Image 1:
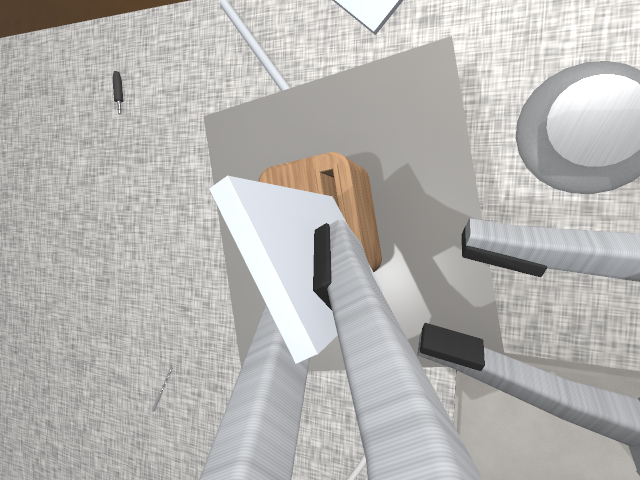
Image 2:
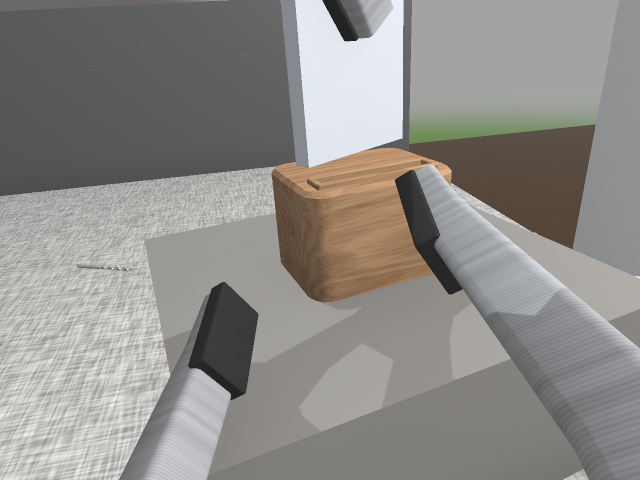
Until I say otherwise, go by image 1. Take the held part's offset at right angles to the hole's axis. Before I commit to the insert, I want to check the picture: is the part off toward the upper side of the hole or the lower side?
It's off toward the lower side in the picture.
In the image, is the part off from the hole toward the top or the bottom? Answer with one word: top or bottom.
bottom
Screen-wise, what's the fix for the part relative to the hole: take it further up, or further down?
Take it further up on the screen.
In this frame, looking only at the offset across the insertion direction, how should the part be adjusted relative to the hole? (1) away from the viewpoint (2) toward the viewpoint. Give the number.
1
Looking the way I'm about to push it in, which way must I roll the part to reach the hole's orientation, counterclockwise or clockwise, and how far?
Clockwise, 20°.
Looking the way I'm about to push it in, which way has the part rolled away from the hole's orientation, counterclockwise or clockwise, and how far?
Counterclockwise, 20°.
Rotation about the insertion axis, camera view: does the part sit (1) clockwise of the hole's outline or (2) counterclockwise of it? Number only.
2
